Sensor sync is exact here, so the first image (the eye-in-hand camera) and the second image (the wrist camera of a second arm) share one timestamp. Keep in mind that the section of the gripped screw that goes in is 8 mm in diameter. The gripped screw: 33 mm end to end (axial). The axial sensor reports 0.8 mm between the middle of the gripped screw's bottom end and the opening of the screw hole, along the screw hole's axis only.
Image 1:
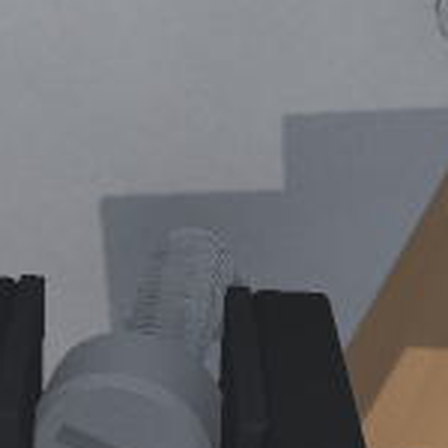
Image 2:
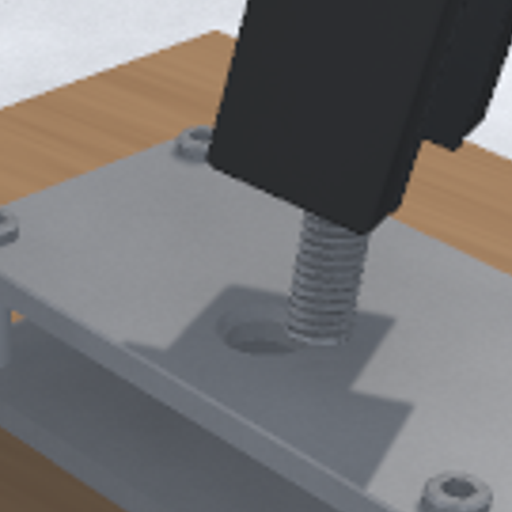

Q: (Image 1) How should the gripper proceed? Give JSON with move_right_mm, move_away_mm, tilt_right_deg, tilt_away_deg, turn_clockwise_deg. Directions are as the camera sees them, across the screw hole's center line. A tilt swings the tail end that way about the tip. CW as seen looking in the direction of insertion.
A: {"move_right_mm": 0.4, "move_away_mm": 6.2, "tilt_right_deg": 11, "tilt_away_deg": 1, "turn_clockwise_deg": 0}
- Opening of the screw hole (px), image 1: (198, 313)
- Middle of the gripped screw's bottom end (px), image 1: (193, 262)
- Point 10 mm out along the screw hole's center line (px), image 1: (199, 370)
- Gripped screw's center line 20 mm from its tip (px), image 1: (150, 374)
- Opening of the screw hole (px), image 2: (264, 329)
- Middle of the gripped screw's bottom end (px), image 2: (316, 333)
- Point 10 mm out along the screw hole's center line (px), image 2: (271, 251)
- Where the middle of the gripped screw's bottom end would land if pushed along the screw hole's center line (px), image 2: (316, 340)
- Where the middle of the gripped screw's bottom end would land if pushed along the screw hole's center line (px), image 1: (193, 258)
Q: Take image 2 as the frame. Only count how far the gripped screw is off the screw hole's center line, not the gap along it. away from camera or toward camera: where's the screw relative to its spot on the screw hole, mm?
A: toward camera, 2 mm
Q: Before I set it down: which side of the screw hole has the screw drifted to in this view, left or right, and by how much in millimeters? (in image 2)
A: Right, 6 millimeters
